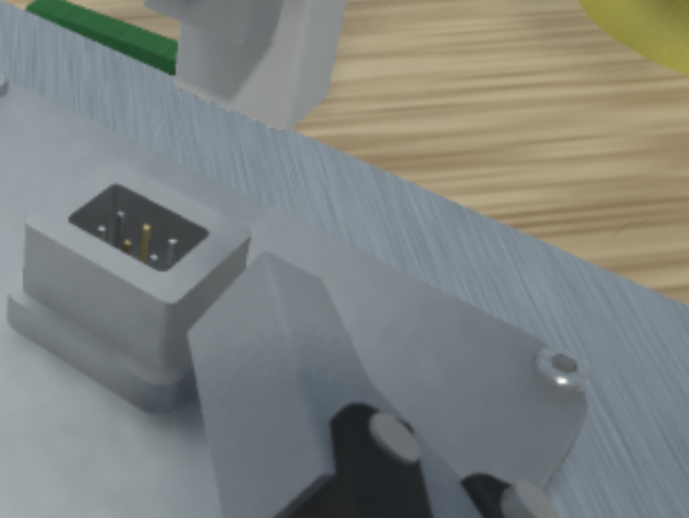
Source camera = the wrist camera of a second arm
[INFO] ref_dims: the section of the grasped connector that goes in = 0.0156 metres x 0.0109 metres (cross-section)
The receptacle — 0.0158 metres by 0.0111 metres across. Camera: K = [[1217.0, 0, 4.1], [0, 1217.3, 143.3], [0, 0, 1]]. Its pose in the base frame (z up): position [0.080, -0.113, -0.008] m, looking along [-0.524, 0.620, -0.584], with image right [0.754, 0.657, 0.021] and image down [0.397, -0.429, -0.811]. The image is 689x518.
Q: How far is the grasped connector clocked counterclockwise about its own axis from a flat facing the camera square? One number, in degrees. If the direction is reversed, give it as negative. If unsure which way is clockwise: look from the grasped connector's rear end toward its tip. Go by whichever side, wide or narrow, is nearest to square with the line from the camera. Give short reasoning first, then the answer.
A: Across its tip, its midline runs from (194, 67) to (309, 114)
Square to the camera, that would run from (185, 81) to (317, 98)
So it's rolled about 26° clockwise
=> -26

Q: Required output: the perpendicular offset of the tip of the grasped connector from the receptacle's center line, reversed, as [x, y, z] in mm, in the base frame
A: [-9.1, -7.2, 0.0]

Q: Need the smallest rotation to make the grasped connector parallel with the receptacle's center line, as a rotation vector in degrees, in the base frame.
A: [-2, 0, 0]

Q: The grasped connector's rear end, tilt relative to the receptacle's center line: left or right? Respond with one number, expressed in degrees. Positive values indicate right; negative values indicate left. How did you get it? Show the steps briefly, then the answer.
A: Tip at (250, 90)
10 mm back along its center line: (261, 18)
If it were straight, that would be at (262, 17)
The difference has a component of 1.5 px left
At about 8.88 px/mm, that's 1.5 / 8.88 = 0.2 mm
Its rear end leans asin(0.2 / 10) = 1° that way, so its tip points right
=> -1

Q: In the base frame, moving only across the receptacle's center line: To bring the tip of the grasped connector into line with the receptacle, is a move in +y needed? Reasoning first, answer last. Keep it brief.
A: Move right ≈ -11.4 mm, along [0.87, 0.49, 0.00]
Move away from the camera ≈ -1.8 mm, along [-0.49, 0.87, 0.00]
y: -11.4 × 0.49 + -1.8 × 0.87 = -7.2 mm
=> No

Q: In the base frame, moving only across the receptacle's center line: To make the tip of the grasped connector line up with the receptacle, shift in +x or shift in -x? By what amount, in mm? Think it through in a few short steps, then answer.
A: Move right ≈ -11.4 mm, along [0.87, 0.49, 0.00]
Move away from the camera ≈ -1.8 mm, along [-0.49, 0.87, 0.00]
x: -11.4 × 0.87 + -1.8 × -0.49 = -9.0 mm
=> -x, 9.0 mm

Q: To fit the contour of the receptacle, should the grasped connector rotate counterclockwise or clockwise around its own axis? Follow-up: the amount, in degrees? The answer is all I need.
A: Clockwise, 2°

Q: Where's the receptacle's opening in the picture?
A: (138, 226)

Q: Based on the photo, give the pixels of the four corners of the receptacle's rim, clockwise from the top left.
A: (64, 219), (115, 181), (212, 232), (163, 274)

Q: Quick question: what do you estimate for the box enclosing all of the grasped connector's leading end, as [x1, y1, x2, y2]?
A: [170, 48, 331, 136]

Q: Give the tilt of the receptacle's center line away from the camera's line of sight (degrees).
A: 51°

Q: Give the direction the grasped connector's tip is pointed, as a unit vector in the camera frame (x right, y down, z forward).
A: [0.00, 0.79, 0.61]

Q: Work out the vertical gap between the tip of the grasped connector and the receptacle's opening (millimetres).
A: 21.8 mm

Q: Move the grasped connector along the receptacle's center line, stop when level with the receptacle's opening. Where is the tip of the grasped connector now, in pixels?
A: (227, 230)
